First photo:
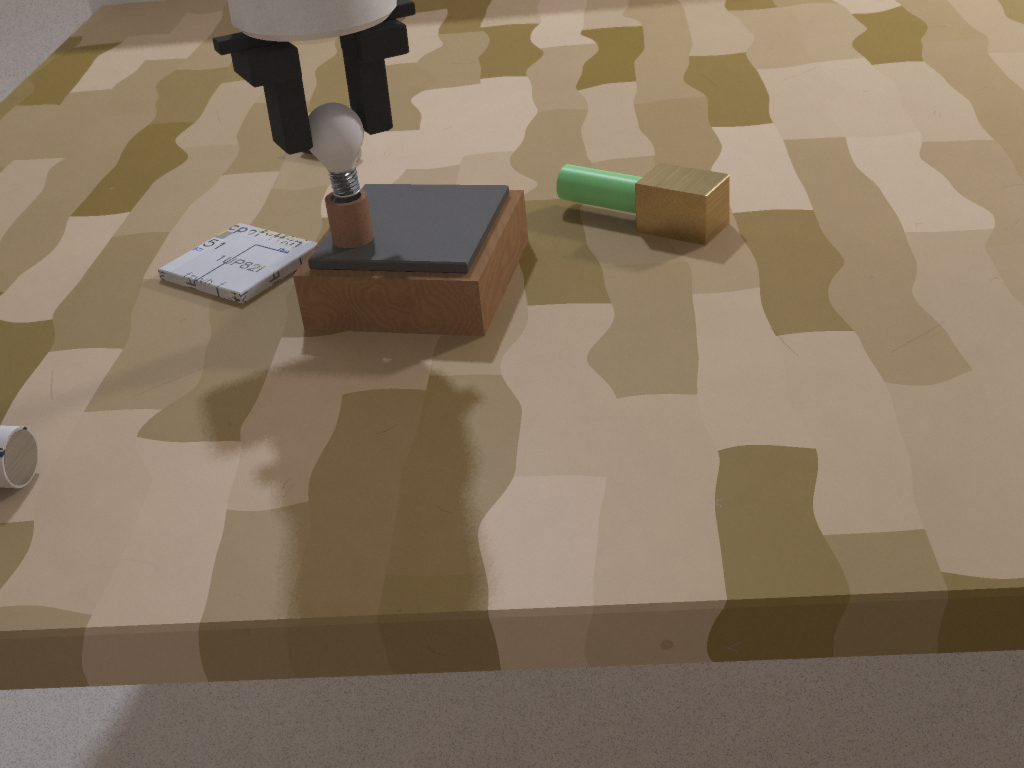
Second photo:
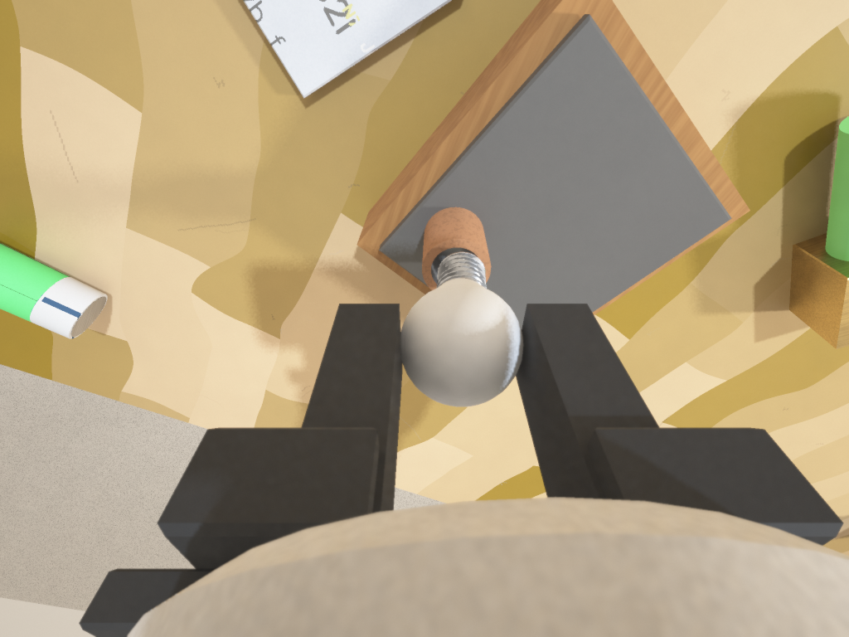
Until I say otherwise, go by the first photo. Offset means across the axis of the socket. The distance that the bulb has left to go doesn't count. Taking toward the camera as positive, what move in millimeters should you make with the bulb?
1.2 mm
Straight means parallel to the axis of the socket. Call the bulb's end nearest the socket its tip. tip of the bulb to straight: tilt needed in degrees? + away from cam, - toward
-2°
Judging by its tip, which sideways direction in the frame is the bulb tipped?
Right
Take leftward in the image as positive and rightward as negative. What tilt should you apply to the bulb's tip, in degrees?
2°
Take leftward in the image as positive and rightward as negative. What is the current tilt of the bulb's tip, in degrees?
-2°
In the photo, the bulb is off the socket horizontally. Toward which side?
The right side
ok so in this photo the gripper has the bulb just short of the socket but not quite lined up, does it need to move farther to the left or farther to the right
farther to the left
